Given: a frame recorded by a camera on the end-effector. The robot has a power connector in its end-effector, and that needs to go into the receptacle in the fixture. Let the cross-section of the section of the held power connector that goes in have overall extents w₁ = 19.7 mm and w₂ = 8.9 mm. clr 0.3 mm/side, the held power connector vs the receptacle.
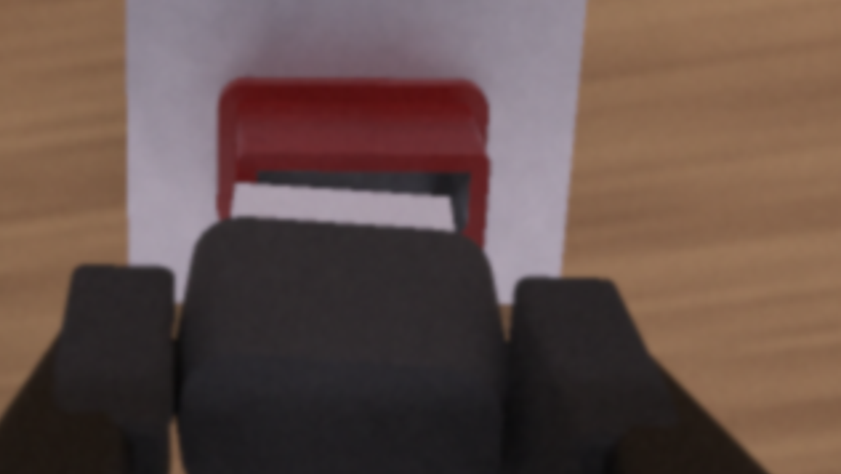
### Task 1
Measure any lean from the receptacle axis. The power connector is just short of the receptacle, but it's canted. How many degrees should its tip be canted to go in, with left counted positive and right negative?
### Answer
+4°
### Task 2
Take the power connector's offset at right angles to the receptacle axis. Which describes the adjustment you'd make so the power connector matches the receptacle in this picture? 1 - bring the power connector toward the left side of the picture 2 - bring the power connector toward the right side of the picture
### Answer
2
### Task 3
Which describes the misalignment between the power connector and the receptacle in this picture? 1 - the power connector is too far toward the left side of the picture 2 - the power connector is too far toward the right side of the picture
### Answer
1
